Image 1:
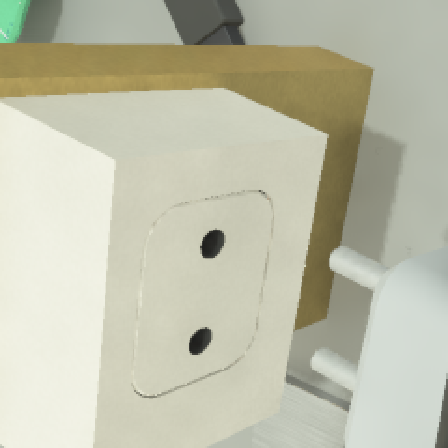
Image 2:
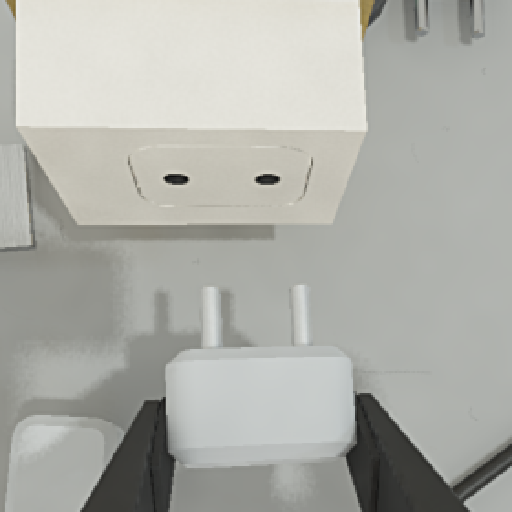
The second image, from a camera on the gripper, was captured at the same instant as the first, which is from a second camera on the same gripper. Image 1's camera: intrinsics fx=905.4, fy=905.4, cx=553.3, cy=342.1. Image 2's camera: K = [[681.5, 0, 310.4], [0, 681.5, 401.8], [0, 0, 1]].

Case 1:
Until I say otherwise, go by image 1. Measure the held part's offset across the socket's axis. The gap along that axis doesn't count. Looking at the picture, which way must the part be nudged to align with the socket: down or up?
Down
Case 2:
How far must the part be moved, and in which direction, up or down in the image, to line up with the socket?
7 mm down
